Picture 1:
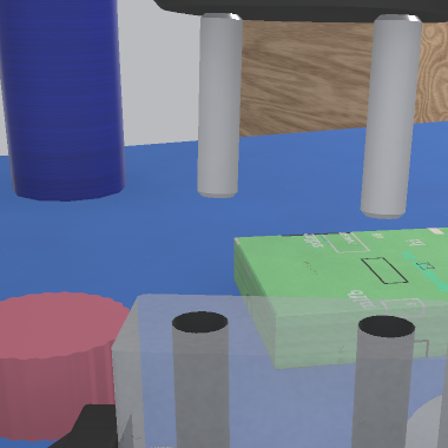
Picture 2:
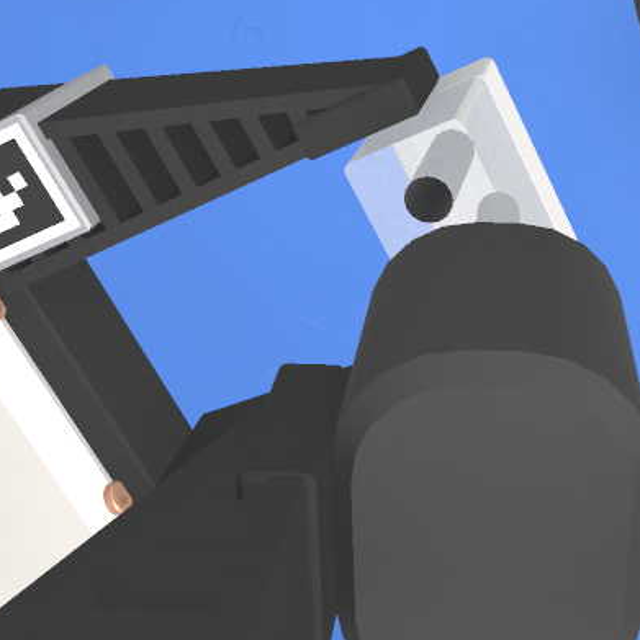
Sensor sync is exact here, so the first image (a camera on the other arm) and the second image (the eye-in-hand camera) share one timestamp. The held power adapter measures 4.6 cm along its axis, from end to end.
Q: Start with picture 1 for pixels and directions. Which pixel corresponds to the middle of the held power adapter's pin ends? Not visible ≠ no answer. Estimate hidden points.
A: (295, 205)

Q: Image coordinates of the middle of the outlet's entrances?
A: (293, 324)

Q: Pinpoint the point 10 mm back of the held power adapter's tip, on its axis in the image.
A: (300, 105)

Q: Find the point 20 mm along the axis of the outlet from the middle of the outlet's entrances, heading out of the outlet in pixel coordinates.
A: (297, 125)

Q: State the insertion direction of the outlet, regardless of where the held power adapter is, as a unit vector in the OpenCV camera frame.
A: [-0.01, 0.92, 0.38]

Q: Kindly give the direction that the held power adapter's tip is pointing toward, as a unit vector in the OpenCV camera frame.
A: [-0.04, 0.96, 0.28]

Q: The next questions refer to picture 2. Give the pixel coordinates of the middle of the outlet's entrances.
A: (463, 269)

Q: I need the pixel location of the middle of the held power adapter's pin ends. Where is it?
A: (496, 291)

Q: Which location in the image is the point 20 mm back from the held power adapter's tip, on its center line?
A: (494, 380)

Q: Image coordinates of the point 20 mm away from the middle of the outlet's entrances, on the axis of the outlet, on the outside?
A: (435, 348)

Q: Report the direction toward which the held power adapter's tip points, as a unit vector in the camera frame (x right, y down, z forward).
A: [0.04, -0.39, 0.92]

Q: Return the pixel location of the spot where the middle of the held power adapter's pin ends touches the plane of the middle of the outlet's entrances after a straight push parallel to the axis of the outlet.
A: (507, 252)

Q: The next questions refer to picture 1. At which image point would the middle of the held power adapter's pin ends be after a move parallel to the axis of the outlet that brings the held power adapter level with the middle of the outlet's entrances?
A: (293, 303)

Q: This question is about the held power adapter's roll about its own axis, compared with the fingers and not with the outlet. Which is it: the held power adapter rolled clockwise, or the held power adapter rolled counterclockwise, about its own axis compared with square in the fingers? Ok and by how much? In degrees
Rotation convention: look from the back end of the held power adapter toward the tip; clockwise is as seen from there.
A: 0°

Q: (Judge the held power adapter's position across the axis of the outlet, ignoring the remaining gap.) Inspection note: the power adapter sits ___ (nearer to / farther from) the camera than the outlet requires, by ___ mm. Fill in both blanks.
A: Farther from, 5.8 mm

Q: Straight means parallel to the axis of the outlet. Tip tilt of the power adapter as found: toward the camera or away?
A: As found, the tip is tilted 6° toward the camera.

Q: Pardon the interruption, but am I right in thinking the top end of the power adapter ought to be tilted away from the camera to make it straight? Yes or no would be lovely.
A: No

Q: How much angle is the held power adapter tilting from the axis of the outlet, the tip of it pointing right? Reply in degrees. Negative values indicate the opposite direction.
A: -2

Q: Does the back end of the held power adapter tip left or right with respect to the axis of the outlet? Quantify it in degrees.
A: 2° right

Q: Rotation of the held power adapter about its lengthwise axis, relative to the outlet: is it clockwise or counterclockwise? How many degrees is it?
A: 26° clockwise
